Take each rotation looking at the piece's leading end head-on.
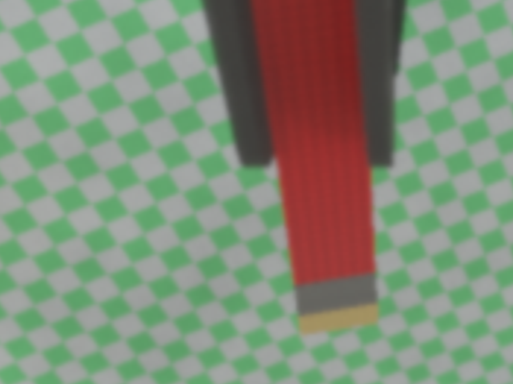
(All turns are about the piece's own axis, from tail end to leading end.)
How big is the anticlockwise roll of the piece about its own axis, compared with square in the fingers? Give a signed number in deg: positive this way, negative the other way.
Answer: -12

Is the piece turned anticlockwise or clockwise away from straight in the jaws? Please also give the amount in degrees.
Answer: 12 deg clockwise
